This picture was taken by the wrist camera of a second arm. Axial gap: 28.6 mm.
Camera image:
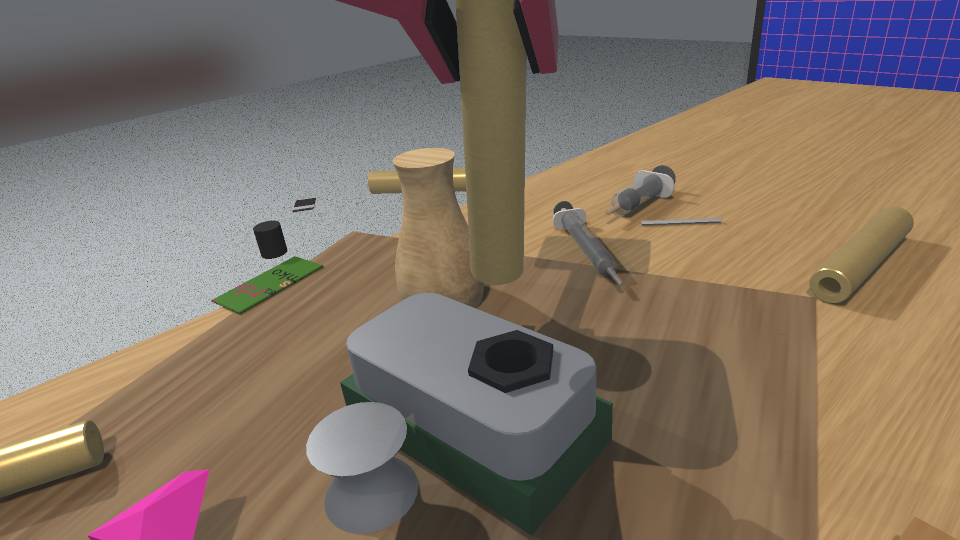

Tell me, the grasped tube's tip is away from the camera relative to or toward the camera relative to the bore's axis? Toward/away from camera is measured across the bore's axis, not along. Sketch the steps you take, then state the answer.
Tip at (497, 268), bore at (511, 355)
Gap along the axis ≈ 28.6 mm
Pushed straight in, it lands at (502, 331)
Its miss has a component of 24.7 px away from the camera
Scale that way ≈ 1.56 px/mm
Offset = 24.7 / 1.56 = 15.8 mm
Answer: Away
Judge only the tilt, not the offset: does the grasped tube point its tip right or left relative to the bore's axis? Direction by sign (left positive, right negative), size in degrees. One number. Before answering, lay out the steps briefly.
Tip at (497, 268)
50 mm back along its center line: (494, 144)
If it were straight, that would be at (485, 135)
The difference has a component of 8.0 px right
At about 3.1 px/mm, that's 8.0 / 3.1 = 2.6 mm
Its upper end leans asin(2.6 / 50) = 3° that way, so its tip points left
Answer: 3
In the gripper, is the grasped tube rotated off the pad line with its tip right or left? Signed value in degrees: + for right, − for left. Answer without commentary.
-8
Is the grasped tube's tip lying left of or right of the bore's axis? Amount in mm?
Left, 2.5 mm
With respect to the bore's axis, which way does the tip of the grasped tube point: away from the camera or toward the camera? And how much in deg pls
Away, 10°
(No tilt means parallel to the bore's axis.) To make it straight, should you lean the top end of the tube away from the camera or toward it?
away
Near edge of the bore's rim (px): (512, 372)
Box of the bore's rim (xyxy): [484, 339, 538, 373]
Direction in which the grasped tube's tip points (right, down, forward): [0.04, 0.78, 0.62]
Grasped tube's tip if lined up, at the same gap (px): (506, 289)
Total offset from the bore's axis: 16.1 mm
